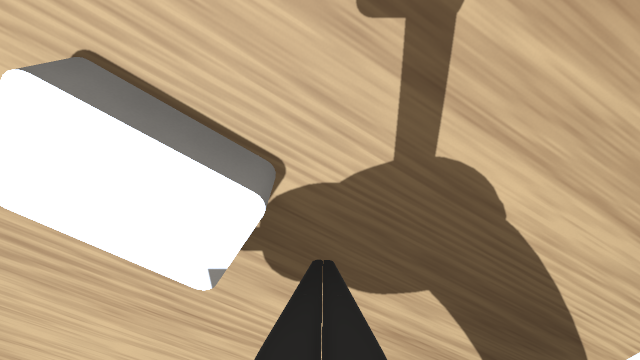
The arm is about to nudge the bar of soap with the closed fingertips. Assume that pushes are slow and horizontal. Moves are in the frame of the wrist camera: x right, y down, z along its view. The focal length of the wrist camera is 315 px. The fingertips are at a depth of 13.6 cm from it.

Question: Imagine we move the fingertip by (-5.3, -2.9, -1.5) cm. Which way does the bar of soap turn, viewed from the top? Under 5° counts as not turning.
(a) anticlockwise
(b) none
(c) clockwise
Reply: b

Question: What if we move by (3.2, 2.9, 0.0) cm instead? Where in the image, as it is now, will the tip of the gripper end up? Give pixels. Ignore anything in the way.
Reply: (398, 330)

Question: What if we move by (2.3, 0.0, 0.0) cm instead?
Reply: (376, 263)

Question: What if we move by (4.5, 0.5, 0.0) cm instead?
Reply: (426, 275)
